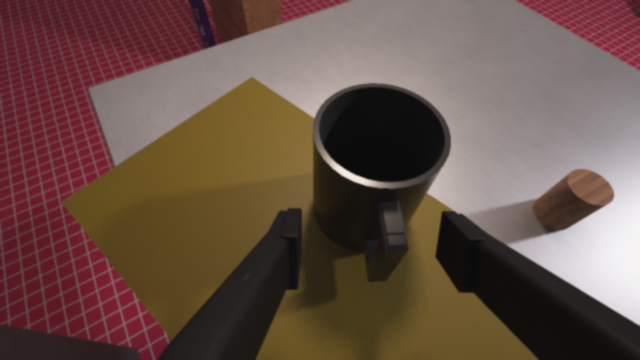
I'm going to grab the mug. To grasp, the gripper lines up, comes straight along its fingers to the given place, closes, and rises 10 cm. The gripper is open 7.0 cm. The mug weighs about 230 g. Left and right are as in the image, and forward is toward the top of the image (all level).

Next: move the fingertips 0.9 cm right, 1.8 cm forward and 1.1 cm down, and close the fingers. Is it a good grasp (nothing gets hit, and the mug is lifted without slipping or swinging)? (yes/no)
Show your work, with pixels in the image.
Open fingertips: (318, 210) and (440, 212)
Their height above the table: 7.0 cm
Way in: clear.
The fingers overlap it by 2.7 cm from their tips.
Width at the pads: 4.3 cm
Once gripped, the pads press on it head-on.
Weight: about 230 g
Center of mass: (368, 186)
The pads can hold that.
Answer: yes
